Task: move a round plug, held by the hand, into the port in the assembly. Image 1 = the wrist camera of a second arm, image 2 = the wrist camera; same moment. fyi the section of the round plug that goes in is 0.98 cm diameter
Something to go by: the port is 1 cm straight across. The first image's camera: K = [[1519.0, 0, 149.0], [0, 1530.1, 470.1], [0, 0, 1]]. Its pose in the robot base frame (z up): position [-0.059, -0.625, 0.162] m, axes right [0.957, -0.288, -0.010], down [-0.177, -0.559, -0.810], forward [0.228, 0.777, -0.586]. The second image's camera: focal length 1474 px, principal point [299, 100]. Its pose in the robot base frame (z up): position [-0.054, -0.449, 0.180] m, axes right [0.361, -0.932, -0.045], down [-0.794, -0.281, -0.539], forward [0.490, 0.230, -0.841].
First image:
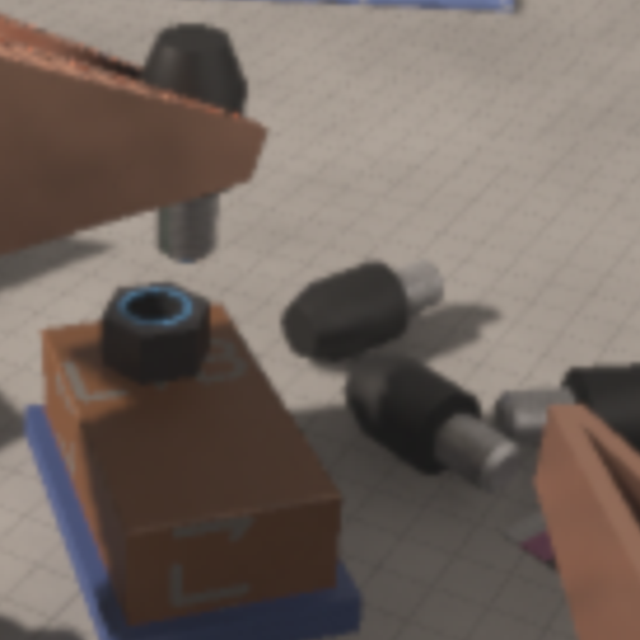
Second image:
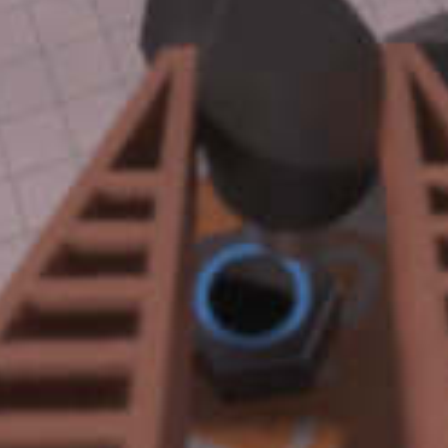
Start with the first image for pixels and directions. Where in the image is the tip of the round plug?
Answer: [186, 252]
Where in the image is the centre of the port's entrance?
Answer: [155, 306]
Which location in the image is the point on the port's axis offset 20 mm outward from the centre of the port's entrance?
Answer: [154, 196]
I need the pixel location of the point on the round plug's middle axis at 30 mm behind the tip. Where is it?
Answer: [192, 74]
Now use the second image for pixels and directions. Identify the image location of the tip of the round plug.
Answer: [293, 225]
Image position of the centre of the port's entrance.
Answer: [252, 294]
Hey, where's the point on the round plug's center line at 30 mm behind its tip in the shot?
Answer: [288, 60]
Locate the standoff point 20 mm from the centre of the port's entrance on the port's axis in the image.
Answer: [237, 206]
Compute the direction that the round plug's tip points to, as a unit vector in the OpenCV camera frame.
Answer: [0.01, 0.54, 0.84]
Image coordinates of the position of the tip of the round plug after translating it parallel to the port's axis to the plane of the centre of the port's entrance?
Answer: [298, 273]
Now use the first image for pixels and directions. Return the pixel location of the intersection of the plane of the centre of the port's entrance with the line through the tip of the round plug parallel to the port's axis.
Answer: [186, 313]
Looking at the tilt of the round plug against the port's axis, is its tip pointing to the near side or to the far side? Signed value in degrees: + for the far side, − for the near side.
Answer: +1
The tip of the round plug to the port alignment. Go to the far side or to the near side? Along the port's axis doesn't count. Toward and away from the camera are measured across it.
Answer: far side
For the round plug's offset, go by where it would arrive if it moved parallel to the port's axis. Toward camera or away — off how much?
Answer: 2 mm toward the camera.
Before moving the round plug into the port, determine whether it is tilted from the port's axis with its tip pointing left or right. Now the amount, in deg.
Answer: left, 1 degree
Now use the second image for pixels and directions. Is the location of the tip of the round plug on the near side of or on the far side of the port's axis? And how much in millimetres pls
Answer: far side, 2 mm
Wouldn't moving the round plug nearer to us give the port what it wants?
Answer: Yes
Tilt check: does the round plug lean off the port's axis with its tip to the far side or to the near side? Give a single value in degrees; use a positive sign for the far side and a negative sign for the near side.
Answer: 0
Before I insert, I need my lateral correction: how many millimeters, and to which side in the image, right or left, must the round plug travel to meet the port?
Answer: 5 mm, left
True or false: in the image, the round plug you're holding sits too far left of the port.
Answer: False
